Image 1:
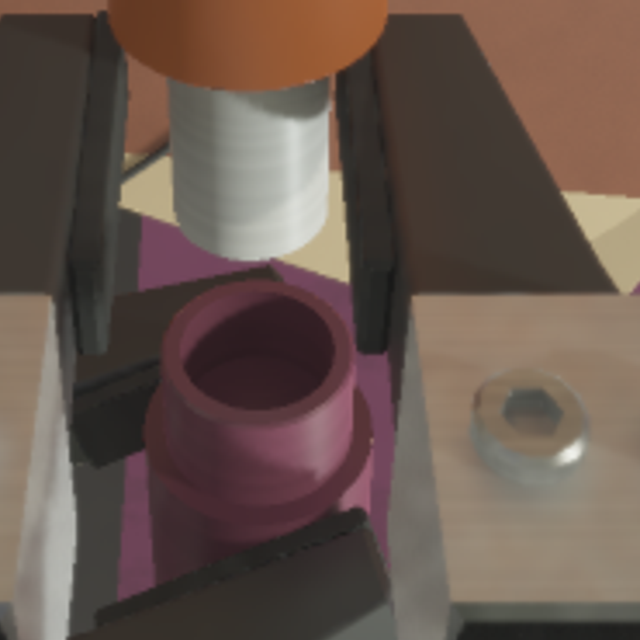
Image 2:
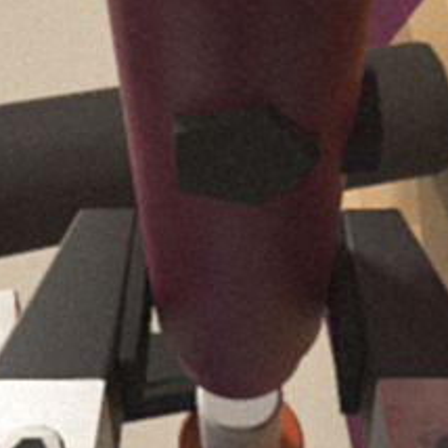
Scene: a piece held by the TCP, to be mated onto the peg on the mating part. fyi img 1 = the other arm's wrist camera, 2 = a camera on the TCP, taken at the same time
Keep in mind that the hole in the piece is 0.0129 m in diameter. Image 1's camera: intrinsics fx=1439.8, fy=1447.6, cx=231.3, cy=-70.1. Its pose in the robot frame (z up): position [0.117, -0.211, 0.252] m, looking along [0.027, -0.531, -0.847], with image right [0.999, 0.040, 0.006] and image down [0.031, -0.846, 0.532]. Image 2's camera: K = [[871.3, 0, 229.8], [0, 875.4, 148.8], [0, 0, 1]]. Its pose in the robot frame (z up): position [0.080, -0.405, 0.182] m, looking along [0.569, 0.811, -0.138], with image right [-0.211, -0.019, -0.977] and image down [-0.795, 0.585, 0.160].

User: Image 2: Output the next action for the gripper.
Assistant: It's lined up and straight, so slide it straight on.
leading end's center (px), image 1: x=257, y=348
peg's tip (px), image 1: x=250, y=213
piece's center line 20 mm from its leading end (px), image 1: x=259, y=505
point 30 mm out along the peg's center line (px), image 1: x=254, y=471
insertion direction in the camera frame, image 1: [-0.02, -0.86, -0.52]
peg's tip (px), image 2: x=240, y=391
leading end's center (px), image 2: x=240, y=339
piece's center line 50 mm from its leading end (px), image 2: x=239, y=53
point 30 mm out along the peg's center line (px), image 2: x=239, y=280
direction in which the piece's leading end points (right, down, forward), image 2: [0.01, 0.63, 0.78]
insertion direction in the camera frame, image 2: [0.01, 0.63, 0.78]
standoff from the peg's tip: 15 mm
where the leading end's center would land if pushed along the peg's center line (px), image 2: x=240, y=388
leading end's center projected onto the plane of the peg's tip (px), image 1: x=255, y=212
